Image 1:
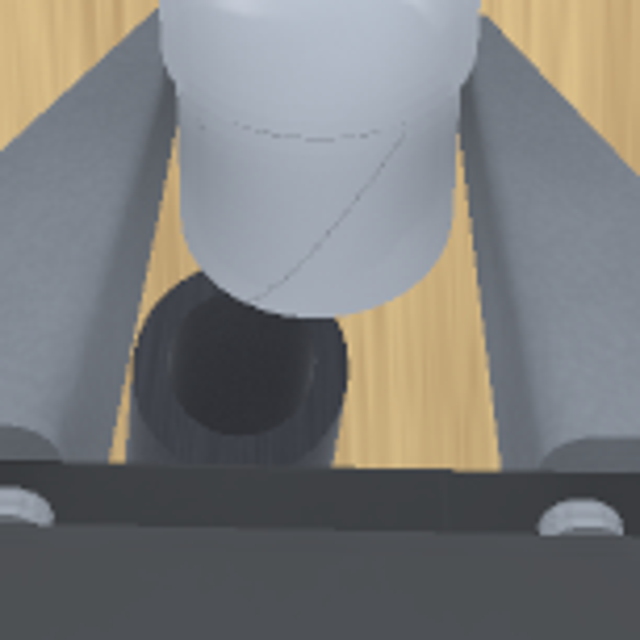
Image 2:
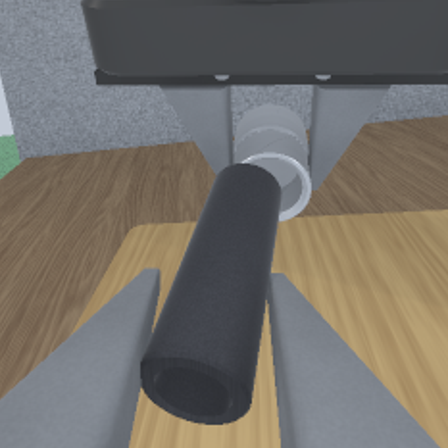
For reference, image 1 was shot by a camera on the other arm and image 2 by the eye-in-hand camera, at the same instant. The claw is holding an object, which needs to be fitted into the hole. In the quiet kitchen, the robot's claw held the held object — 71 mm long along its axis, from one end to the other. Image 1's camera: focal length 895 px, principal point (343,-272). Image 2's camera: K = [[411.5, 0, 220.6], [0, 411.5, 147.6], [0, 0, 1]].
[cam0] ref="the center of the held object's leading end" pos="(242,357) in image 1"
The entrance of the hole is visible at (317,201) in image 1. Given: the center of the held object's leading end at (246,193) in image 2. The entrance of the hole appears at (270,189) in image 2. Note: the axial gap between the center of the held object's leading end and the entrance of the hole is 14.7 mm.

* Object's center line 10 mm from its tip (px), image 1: (234,419)
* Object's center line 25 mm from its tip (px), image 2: (233,241)
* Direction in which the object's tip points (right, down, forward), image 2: [0.21, -0.49, 0.84]
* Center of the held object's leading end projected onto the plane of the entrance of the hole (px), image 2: (248,172)
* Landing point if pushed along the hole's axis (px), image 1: (240,251)
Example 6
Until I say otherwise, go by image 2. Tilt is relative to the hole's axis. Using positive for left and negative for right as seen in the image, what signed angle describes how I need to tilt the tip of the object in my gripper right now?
6°
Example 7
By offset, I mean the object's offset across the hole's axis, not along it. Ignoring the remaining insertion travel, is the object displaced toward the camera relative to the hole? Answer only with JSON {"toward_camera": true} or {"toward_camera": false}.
{"toward_camera": true}
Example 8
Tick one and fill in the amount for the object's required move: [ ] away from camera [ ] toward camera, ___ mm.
Away from camera, 7 mm
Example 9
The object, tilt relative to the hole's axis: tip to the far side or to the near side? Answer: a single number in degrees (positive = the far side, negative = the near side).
-4
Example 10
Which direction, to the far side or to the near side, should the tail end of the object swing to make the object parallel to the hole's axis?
Near side
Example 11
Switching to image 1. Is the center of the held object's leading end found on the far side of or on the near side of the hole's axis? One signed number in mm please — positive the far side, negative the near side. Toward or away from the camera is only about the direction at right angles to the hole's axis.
-7
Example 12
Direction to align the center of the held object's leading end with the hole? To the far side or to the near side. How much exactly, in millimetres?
7 mm to the far side
